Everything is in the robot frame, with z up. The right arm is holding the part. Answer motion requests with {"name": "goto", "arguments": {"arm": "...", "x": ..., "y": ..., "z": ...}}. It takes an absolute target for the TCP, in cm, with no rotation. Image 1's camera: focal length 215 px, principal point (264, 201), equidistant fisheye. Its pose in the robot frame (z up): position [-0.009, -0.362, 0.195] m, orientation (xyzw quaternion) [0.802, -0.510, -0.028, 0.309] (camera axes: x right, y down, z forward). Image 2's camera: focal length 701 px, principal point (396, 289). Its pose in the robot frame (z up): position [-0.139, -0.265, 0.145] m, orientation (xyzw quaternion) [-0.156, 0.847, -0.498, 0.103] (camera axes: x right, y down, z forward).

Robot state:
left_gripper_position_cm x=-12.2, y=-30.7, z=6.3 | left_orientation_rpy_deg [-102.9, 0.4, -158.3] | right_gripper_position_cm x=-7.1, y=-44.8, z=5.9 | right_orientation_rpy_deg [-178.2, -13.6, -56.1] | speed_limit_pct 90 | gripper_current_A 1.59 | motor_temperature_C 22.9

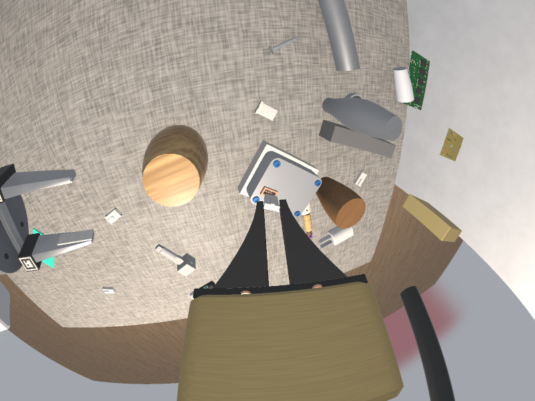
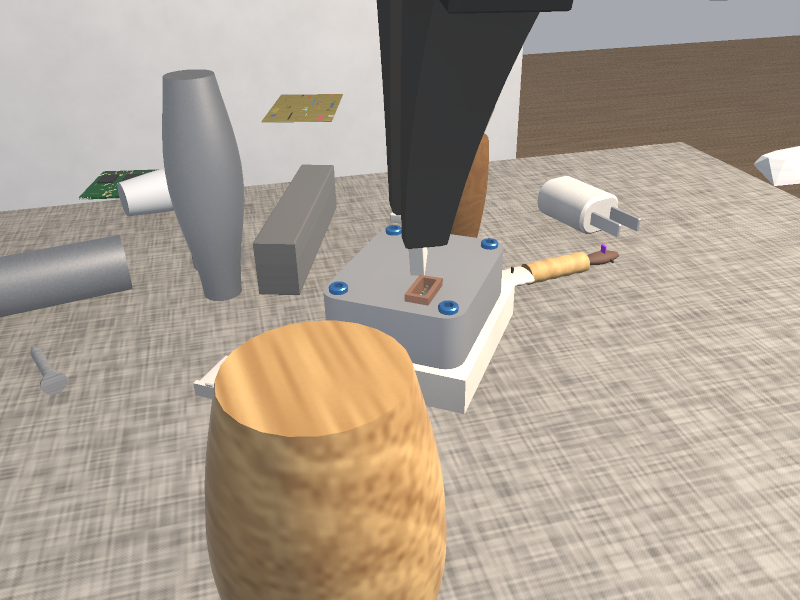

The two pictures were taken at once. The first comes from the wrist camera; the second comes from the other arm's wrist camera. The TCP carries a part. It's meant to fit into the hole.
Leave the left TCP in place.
{"name": "goto", "arguments": {"arm": "left", "x": -12.2, "y": -30.7, "z": 6.3}}
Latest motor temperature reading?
22.9 C
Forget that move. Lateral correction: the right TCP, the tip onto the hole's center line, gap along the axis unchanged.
{"name": "goto", "arguments": {"arm": "right", "x": -7.2, "y": -45.0, "z": 5.9}}
